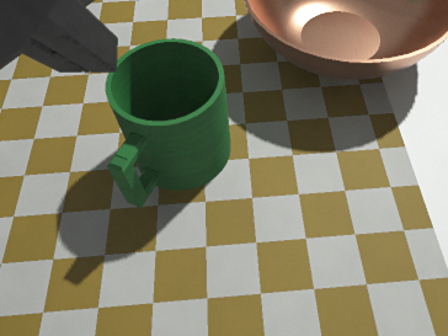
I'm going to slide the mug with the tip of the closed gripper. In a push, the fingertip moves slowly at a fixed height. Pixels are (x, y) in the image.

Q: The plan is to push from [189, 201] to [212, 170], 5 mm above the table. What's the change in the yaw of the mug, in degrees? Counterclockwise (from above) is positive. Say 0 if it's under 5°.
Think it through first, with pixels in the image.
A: In the image, it goes mostly up.
The center of mass is at [172, 128]. Projected to the push's height, it's at [178, 150].
The push's line passes right of the center of mass.
Pushing up, right of the center of mass, turns it counterclockwise.
Answer: 21
